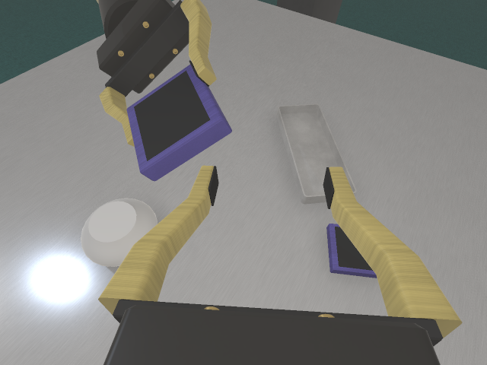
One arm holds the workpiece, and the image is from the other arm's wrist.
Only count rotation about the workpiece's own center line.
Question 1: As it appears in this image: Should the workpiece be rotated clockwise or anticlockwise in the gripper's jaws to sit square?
anticlockwise
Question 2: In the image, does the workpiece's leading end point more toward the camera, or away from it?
toward
